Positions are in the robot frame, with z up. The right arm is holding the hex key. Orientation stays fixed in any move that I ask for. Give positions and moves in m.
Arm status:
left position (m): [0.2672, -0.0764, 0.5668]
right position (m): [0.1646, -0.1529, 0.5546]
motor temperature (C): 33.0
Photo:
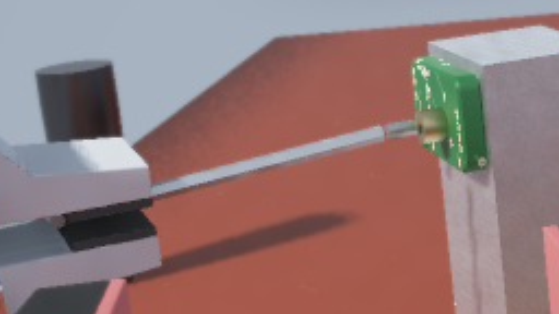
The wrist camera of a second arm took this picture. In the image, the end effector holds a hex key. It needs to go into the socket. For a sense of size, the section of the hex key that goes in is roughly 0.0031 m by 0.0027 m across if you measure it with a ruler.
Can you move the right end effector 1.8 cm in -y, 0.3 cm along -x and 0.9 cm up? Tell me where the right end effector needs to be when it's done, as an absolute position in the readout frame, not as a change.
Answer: [0.1616, -0.1709, 0.5636]
